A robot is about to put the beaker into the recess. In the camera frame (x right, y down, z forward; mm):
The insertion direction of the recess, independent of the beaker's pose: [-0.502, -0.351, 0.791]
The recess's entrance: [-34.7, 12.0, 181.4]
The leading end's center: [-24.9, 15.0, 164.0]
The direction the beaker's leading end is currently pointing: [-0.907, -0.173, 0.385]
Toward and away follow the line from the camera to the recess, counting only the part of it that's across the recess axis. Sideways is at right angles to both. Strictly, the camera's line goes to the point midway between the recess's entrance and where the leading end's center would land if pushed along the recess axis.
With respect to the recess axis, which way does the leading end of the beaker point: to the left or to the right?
Left
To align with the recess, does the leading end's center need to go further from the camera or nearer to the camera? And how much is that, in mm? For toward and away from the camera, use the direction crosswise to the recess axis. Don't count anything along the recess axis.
Further, 4 mm
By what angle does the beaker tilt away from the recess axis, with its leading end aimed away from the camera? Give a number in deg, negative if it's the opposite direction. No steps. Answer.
-20
